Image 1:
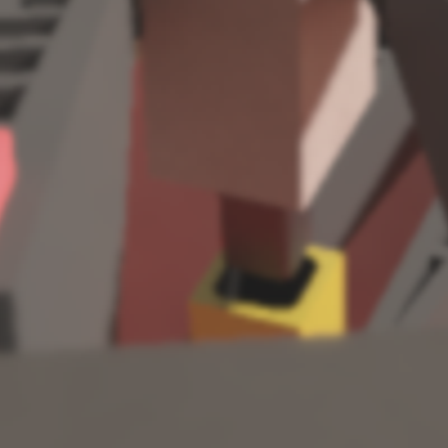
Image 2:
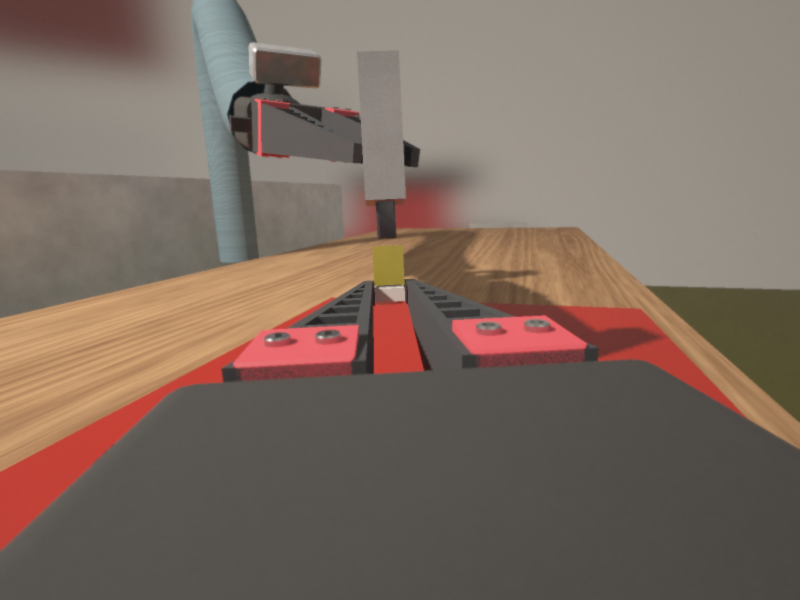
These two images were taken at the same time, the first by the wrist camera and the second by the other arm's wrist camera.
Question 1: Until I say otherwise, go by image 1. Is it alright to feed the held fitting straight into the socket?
Yes. It's lined up and straight, so guide it straight in.
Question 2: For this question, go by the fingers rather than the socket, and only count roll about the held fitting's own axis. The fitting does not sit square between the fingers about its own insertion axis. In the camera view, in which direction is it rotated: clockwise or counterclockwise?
Clockwise
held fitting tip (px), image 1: x=267, y=251
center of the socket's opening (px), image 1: x=266, y=276
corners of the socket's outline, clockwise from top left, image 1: x=242, y=241, x=321, y=259, x=291, y=313, x=209, y=294
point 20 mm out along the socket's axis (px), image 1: x=260, y=118
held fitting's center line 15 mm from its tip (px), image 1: x=263, y=132
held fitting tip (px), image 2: x=386, y=238
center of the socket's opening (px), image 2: x=387, y=246
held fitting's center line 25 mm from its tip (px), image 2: x=383, y=177
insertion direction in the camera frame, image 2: [0.04, 0.99, 0.10]
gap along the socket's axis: 0.3 cm
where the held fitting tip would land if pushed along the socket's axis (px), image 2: x=387, y=246
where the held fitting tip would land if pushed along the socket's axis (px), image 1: x=268, y=273
